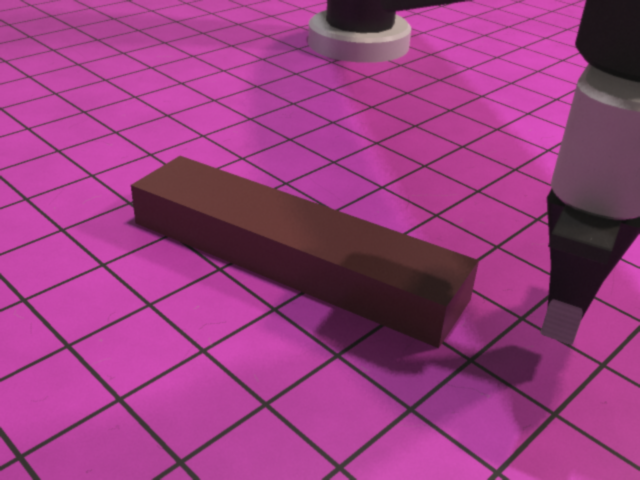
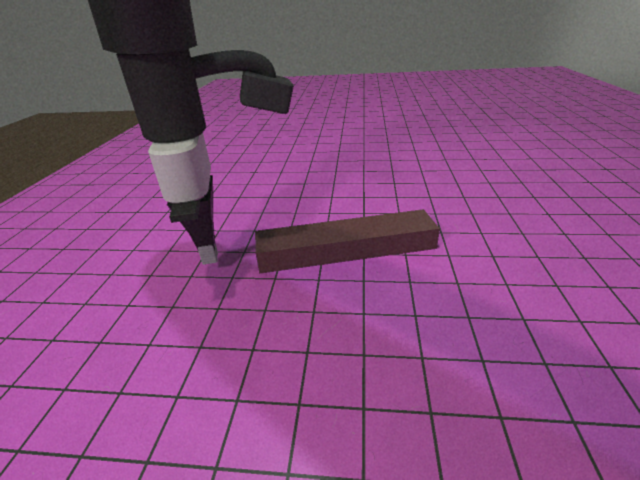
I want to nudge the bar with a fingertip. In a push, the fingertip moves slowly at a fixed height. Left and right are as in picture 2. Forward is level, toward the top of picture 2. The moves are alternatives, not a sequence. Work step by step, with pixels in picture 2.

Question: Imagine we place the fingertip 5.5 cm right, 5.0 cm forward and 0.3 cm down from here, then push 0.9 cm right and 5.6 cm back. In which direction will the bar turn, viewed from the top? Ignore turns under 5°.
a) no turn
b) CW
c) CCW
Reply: Center of mass: [345, 239]
Path: [274, 229] to [277, 261]
Looking along the push, its line passes 7.0 cm right of the center of mass.
Pushing on the right turns it counterclockwise.
Answer: c

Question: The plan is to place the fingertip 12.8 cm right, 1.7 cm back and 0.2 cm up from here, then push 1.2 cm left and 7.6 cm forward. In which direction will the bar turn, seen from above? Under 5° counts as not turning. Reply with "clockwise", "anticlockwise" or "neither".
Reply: Center of mass: [345, 239]
Path: [346, 261] to [330, 219]
Looking along the push, its line passes 0.9 cm left of the center of mass.
Pushing on the left turns it clockwise.
Answer: clockwise

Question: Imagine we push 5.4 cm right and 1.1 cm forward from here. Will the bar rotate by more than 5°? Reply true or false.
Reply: Center of mass: [345, 239]
Path: [210, 258] to [268, 249]
The line of the push goes through the center of mass.
That leaves almost no lever to turn it.
Answer: false

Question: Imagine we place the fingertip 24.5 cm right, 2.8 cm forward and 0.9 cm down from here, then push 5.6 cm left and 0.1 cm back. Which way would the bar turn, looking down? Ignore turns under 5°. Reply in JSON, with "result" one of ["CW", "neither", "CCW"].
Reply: Center of mass: [345, 239]
Path: [460, 238] to [405, 241]
The line of the push goes through the center of mass.
That leaves almost no lever to turn it.
Answer: {"result": "neither"}

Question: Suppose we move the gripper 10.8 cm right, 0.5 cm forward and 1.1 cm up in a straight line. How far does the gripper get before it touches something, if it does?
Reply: Path of the gripper's tip: [210, 258] to [324, 240]
Height above the table: 1.5 cm to 2.6 cm
After 3.7 cm, a finger hits the bar at [255, 251].
Answer: About 3.7 cm

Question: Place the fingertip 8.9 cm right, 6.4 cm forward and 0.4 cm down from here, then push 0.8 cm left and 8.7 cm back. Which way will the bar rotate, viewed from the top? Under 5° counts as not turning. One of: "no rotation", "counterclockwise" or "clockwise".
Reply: Center of mass: [345, 239]
Path: [306, 222] to [294, 273]
Looking along the push, its line passes 4.4 cm right of the center of mass.
Pushing on the right turns it counterclockwise.
Answer: counterclockwise
